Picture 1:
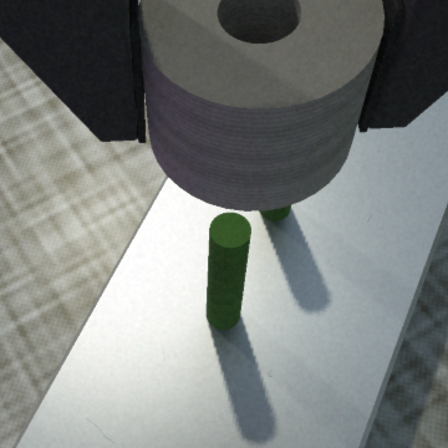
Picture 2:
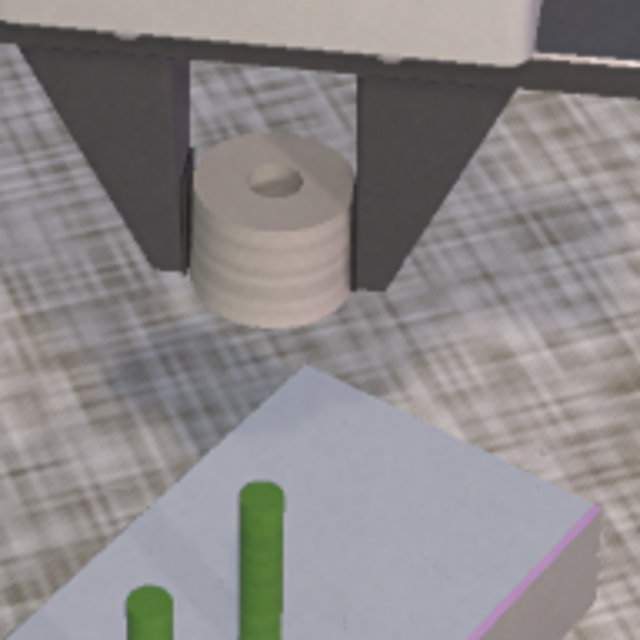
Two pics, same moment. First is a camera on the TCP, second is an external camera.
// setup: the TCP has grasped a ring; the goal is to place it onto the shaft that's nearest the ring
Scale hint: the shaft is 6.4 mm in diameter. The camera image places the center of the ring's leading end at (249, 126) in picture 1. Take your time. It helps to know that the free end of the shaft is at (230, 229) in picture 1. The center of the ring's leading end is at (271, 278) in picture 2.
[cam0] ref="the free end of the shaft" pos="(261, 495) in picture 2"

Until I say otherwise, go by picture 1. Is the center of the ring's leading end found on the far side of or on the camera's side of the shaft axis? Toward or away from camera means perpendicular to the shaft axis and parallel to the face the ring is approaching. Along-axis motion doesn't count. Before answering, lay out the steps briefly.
Picture 1: leading end at (249, 126), shaft at (230, 229)
Picture 2: leading end at (271, 278), shaft at (261, 495)
Let g be the gap along the axis, d the offset away from picture 1's camera, and s the offset to the right in picture 1
s ≈ 1.2 mm
In picture 1 it looks 11.4 mm out along the axis: 0.53 g + 0.85 d - 0.01 s = 11.4
In picture 2 it looks 29.3 mm out along the axis: 0.74 g - 0.65 d + 0.2 s = 29.3
Solving: g = 33.0 mm, d = -7.1 mm
Answer: camera's side
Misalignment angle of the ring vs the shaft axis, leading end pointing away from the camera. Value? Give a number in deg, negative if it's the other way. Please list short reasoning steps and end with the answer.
Leading end at (249, 126)
10 mm back along its center line: (255, 62)
If it were straight, that would be at (256, 61)
The difference has a component of 1.7 px towards the camera
At about 7.6 px/mm, that's 1.7 / 7.6 = 0.2 mm
Its rear end leans asin(0.2 / 10) = 1° that way, so its leading end points away from the camera
Answer: 1
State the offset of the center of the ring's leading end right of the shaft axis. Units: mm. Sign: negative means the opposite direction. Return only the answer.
1.2
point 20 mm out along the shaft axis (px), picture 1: (237, 147)
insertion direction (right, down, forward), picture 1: [0.05, 0.46, 0.88]
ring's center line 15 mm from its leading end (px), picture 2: (274, 190)
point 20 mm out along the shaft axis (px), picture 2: (262, 386)
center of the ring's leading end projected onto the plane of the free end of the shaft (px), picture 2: (268, 460)
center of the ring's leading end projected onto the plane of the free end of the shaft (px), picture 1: (234, 271)
